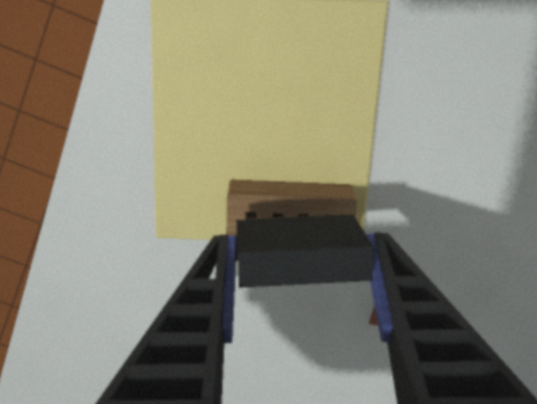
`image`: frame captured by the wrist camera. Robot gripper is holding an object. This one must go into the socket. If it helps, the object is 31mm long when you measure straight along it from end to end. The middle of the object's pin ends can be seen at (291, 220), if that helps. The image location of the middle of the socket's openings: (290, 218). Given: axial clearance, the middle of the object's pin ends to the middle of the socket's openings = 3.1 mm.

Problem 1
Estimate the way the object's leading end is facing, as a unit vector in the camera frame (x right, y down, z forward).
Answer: [-0.06, -0.14, 0.99]

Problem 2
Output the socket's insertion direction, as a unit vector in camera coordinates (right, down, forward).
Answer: [0.01, -0.30, 0.95]

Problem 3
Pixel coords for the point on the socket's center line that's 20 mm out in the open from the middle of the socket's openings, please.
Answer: (293, 257)

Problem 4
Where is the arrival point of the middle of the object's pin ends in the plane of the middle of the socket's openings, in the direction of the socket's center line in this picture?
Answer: (291, 214)

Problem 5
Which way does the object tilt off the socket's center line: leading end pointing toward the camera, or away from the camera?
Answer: away

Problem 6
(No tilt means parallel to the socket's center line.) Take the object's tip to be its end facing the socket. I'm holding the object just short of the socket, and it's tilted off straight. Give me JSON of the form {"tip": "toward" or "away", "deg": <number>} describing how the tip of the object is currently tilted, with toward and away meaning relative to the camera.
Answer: {"tip": "away", "deg": 9}

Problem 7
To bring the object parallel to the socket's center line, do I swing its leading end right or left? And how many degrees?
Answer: 5° right

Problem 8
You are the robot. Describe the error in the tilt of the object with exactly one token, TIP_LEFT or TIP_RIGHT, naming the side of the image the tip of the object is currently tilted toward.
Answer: TIP_LEFT

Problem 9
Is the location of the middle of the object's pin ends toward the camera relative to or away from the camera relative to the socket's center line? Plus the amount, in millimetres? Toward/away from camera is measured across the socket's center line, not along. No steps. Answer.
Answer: 1.3 mm toward

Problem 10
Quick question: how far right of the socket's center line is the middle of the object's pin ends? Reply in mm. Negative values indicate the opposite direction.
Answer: 0.2
